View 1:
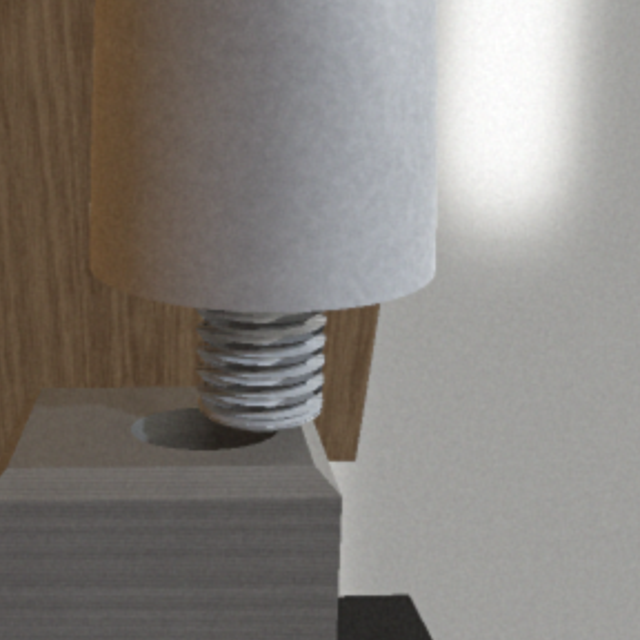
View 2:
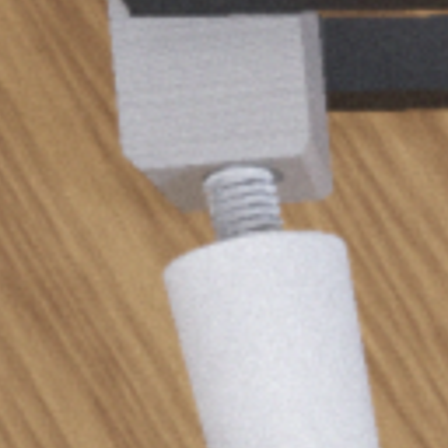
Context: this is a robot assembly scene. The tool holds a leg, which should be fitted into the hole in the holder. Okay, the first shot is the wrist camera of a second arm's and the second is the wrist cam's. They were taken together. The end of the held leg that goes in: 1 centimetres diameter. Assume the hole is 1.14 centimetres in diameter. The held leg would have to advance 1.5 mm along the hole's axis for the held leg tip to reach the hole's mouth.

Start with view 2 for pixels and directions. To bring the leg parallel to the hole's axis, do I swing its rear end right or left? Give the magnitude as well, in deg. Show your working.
Leading end at (238, 179)
30 mm back along its center line: (282, 389)
If it were straight, that would be at (258, 393)
The difference has a component of 24.7 px right
At about 7.21 px/mm, that's 24.7 / 7.21 = 3.4 mm
Its rear end leans asin(3.4 / 30) = 7° that way, so its leading end points left
Final answer: 7 deg left
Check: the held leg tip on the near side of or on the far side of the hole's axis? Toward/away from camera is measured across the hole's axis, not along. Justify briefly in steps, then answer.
View 2: leading end at (238, 179), hole at (244, 177)
View 1: leading end at (259, 407), hole at (204, 427)
Let g be the gap along the axis, d the offset away from view 2's camera, and s the offset to the right in view 2
s ≈ -0.9 mm
In view 2 it looks 0.2 mm out along the axis: 0.95 g + 0.3 d = 0.2
In view 1 it looks 4.3 mm across the axis (right is positive): -0.99 d - 0.16 s = 4.3
Solving: g = 1.5 mm, d = -4.2 mm
Final answer: Near side
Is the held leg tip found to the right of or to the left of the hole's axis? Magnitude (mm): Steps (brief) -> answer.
Leading end at (238, 179), hole at (244, 177)
Gap along the axis ≈ 1.5 mm
Pushed straight in, it lands at (237, 168)
Its miss has a component of 6.1 px left
Scale that way ≈ 7.16 px/mm
Offset = 6.1 / 7.16 = 0.9 mm
Final answer: 0.9 mm left
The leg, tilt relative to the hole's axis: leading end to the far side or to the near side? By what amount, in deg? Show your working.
If it were straight, the leg would be seen about 72° from end-on
It's seen about 71° from end-on
Its rear end leans 72 - 71 = 1° to the near side, so its leading end points to the far side
Final answer: 1 deg to the far side
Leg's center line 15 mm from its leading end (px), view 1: (263, 217)
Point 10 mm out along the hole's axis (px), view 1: (203, 300)
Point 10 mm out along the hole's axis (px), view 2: (250, 247)
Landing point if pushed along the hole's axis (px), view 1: (259, 427)
